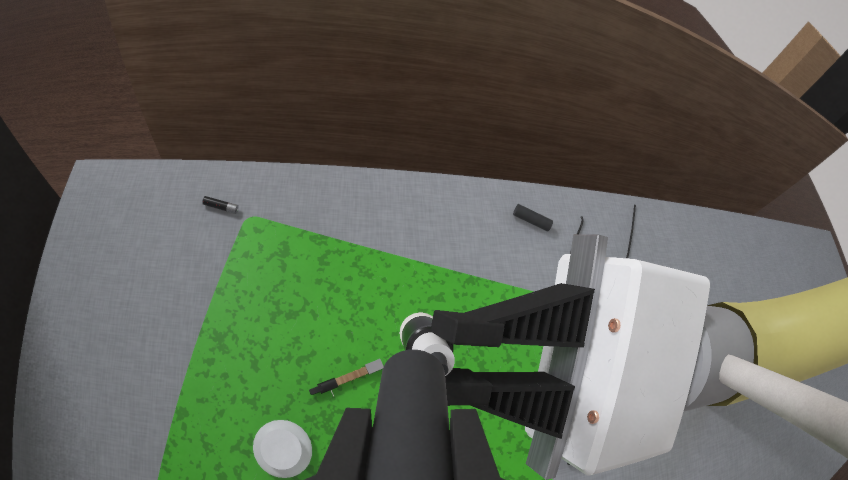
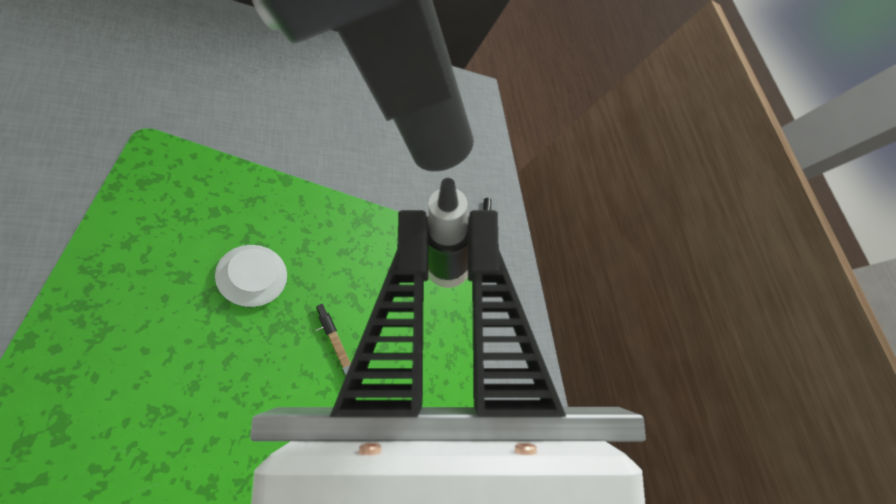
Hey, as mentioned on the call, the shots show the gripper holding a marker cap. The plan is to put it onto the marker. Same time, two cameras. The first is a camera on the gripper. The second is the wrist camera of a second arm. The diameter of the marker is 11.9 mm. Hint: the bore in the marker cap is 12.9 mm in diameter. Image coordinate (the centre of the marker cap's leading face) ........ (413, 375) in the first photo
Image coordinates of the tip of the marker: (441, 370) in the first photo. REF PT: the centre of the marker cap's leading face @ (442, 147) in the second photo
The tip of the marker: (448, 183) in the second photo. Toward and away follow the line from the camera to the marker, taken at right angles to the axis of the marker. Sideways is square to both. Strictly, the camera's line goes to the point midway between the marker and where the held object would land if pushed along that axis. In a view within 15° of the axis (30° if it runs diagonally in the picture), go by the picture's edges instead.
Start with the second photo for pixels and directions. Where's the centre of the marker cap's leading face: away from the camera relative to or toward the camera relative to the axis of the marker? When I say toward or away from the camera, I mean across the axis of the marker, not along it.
Away
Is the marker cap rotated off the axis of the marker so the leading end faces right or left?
Right
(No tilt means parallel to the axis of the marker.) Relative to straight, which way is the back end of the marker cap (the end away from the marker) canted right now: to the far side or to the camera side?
Far side
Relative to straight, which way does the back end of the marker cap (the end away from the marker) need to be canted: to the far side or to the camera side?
Camera side
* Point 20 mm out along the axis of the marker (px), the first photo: (456, 395)
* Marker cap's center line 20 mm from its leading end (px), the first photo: (411, 424)
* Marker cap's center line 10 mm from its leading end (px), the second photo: (431, 117)
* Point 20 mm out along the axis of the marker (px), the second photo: (448, 126)
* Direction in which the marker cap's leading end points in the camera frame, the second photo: [0.27, 0.50, 0.82]
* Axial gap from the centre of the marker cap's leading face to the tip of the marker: 4 mm
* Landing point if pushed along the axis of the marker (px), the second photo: (443, 158)
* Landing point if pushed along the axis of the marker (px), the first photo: (411, 371)
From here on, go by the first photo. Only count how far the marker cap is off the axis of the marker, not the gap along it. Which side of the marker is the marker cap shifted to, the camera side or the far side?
The camera side, 3 mm.
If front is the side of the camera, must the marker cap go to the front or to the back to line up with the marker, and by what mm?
To the back, 3 mm.
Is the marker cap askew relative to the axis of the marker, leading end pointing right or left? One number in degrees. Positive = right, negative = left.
12
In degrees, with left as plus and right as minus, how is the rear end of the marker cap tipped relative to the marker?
+12°
